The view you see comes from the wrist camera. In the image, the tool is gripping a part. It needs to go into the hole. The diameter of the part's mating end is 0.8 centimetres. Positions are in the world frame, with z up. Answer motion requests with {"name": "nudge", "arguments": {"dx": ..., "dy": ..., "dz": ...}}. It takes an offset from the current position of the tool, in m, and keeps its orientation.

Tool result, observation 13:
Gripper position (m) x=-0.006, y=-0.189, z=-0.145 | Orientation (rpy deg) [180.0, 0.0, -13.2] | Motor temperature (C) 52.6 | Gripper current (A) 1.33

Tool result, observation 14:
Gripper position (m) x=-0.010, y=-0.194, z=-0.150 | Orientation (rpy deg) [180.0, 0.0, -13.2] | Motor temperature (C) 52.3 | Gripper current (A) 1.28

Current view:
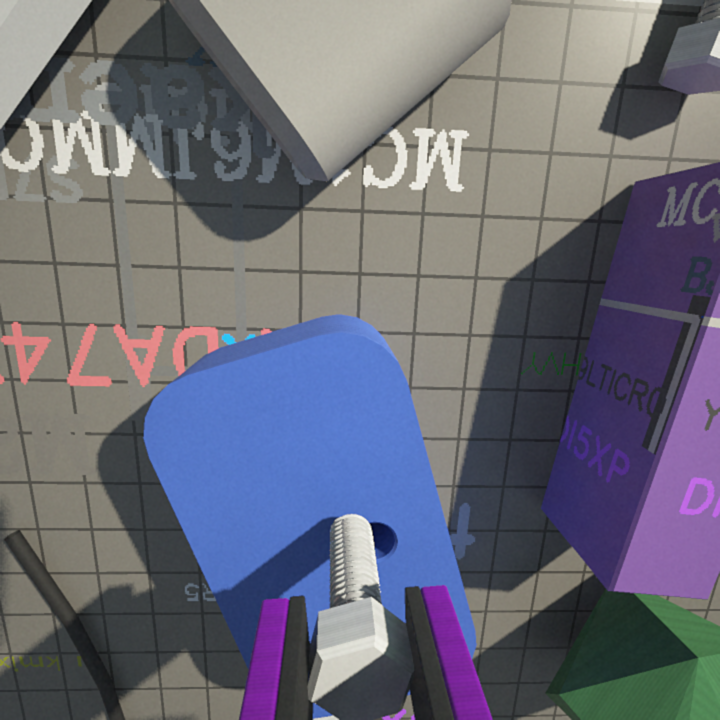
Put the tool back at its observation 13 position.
{"name": "nudge", "arguments": {"dx": 0.004, "dy": 0.005, "dz": 0.005}}
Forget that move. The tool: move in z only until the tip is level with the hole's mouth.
{"name": "nudge", "arguments": {"dx": 0.000, "dy": 0.000, "dz": -0.003}}
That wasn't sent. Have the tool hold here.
{"name": "nudge", "arguments": {"dx": 0.000, "dy": 0.000, "dz": 0.000}}
